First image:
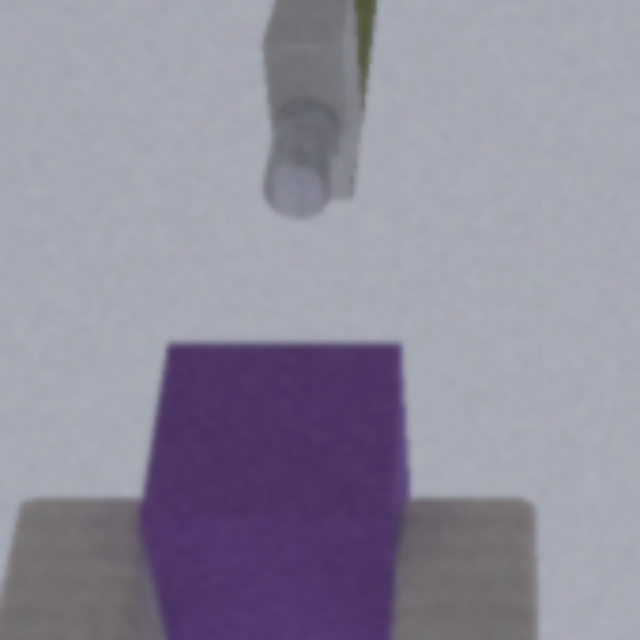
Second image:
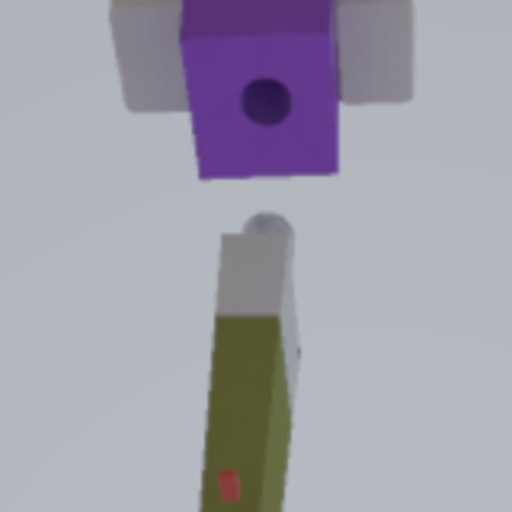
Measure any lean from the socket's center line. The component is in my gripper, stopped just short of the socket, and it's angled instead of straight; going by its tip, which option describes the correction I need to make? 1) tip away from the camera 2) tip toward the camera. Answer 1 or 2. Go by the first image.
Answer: 1
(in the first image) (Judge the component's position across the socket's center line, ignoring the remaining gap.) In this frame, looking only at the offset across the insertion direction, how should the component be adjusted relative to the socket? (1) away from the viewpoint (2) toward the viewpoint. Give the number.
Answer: 1
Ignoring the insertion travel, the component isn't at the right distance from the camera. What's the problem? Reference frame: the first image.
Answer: It's too close to the camera.
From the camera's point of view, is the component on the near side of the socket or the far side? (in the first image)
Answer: The near side.
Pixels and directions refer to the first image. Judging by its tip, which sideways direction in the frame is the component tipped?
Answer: Left
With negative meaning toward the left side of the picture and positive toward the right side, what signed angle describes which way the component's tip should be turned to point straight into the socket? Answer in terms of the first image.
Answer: +3°
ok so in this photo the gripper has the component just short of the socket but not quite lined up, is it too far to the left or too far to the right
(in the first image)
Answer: too far to the left
